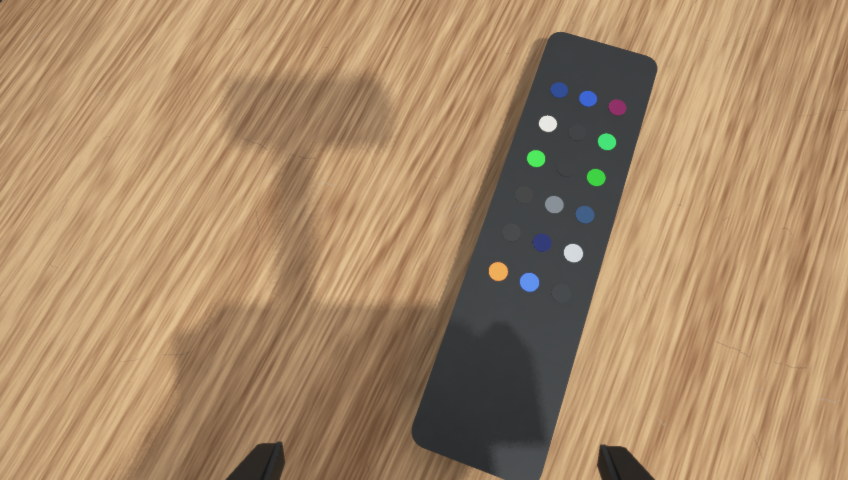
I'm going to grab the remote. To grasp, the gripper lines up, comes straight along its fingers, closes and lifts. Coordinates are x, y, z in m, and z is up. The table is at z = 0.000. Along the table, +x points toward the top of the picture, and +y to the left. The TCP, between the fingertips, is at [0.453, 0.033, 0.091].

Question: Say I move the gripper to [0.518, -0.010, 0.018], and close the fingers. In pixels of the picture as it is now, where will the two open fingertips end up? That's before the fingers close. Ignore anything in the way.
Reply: [461, 252] and [647, 252]

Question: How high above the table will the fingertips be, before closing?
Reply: 0.018 m

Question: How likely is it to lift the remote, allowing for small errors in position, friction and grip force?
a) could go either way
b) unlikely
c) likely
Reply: a

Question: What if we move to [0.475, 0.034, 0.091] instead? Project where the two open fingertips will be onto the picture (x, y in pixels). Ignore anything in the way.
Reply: [286, 351] and [586, 352]
